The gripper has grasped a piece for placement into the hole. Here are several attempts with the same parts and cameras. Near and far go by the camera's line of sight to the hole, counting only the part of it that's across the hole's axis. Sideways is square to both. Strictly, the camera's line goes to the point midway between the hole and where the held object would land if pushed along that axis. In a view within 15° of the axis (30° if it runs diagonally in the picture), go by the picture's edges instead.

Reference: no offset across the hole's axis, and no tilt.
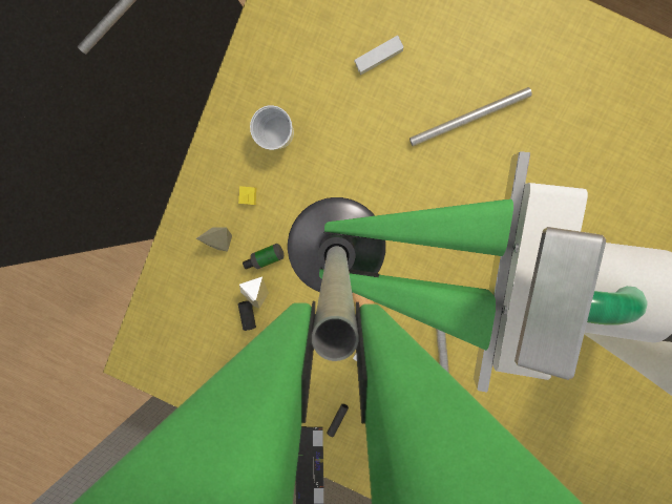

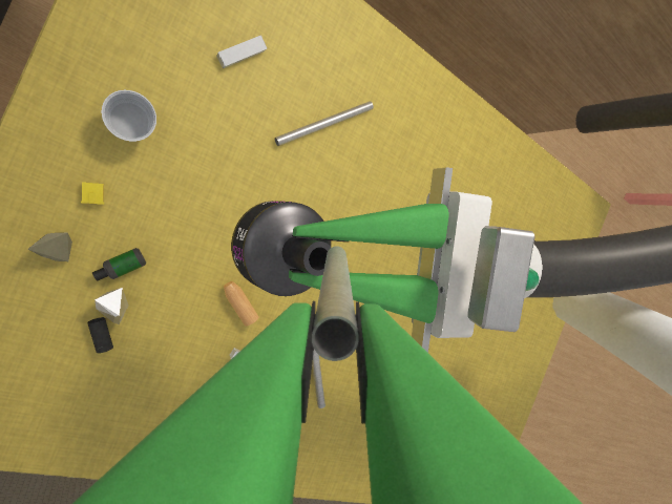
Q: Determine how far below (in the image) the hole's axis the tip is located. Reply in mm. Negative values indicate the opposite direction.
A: -4.4

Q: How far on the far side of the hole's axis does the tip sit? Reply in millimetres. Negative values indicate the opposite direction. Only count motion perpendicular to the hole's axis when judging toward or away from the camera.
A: -1.5
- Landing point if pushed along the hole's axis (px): [319, 251]
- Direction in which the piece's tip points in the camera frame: [-0.02, -0.15, 0.99]
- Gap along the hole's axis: 20.0 mm

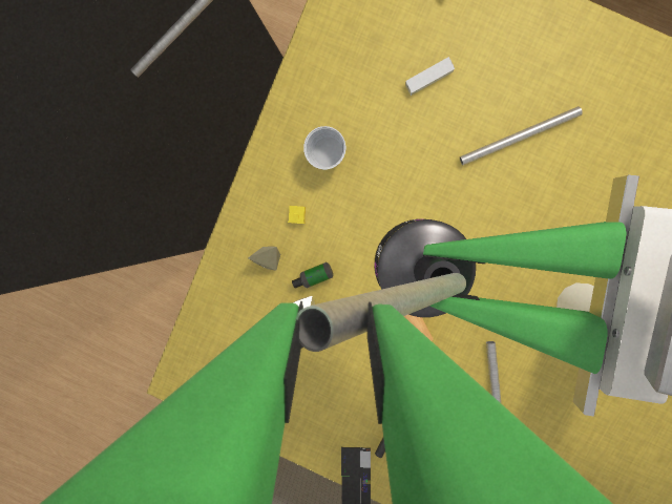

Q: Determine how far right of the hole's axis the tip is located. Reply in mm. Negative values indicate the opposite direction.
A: 3.7

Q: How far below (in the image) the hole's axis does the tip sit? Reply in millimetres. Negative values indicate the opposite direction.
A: -0.2
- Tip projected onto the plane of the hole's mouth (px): [449, 279]
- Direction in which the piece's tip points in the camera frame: [0.48, -0.03, 0.88]
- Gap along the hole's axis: 13.0 mm

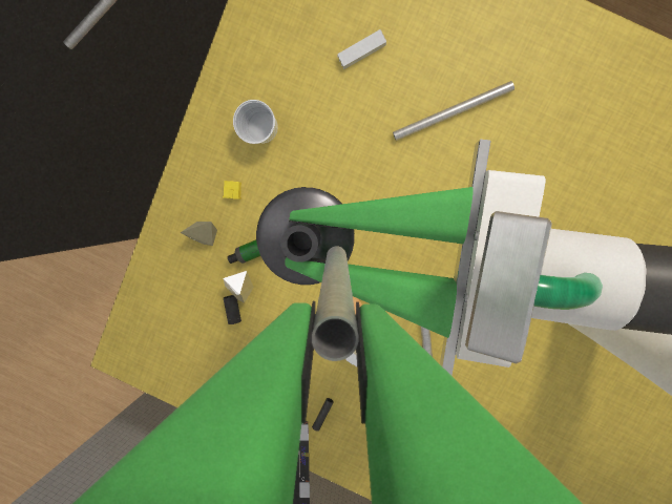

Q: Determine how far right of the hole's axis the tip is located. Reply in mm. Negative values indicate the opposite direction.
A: 20.8

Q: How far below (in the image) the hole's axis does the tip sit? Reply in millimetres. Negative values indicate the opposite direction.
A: 6.5
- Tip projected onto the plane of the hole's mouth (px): [336, 255]
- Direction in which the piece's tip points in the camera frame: [-0.02, -0.15, 0.99]

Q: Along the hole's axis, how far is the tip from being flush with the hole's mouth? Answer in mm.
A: Unclear from nearly end-on: roughly 0 to 21 mm. A look from the side would help.

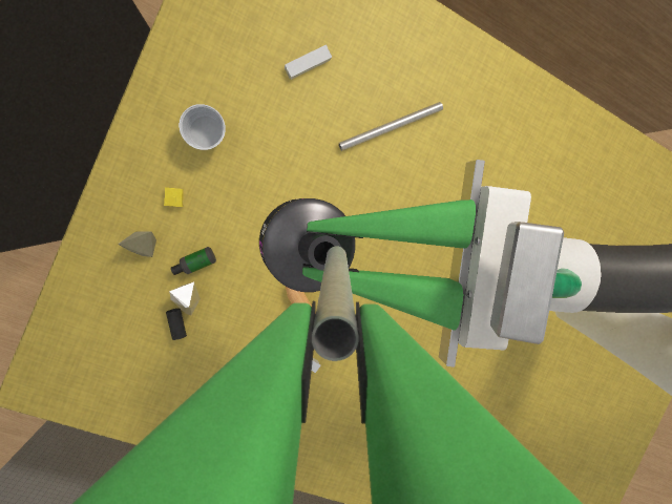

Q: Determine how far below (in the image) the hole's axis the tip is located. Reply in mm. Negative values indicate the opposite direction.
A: -1.5

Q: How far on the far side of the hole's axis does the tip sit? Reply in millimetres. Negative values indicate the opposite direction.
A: 2.0
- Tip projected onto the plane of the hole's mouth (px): [329, 252]
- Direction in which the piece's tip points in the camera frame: [-0.02, -0.15, 0.99]
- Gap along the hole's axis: 15.8 mm

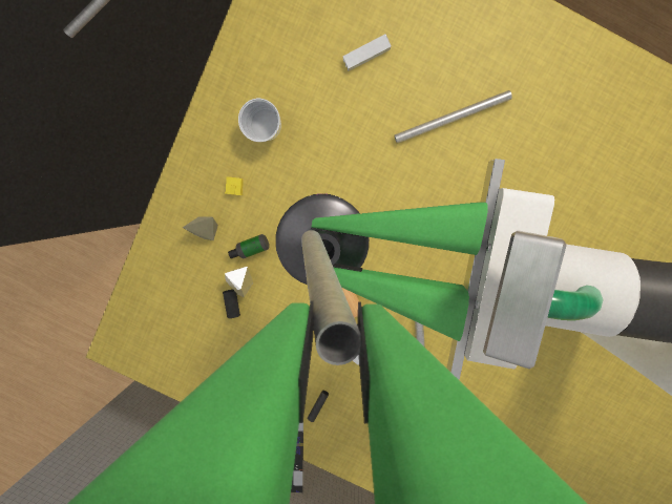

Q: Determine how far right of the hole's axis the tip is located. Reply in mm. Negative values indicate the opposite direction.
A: -6.4

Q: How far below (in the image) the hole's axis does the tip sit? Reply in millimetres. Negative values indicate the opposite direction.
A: -8.6
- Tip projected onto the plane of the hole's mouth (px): [311, 236]
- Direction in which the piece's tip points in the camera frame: [-0.13, -0.22, 0.97]

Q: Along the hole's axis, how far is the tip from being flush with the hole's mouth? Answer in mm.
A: Unclear from nearly end-on: roughly 9 to 35 mm. A look from the side would help.
